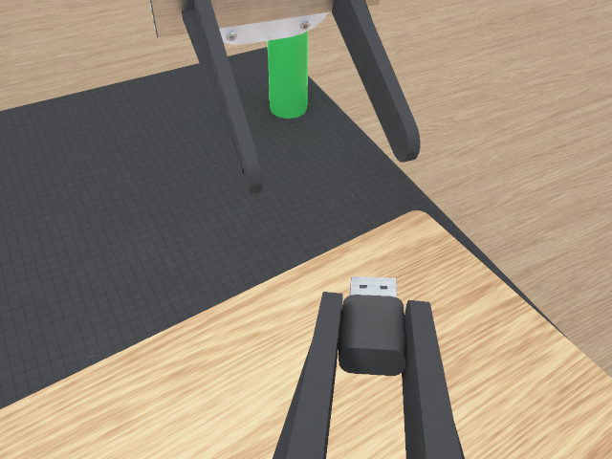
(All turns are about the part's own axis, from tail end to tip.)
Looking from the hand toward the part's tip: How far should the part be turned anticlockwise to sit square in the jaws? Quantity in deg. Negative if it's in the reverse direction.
-3
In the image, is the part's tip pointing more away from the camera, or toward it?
away
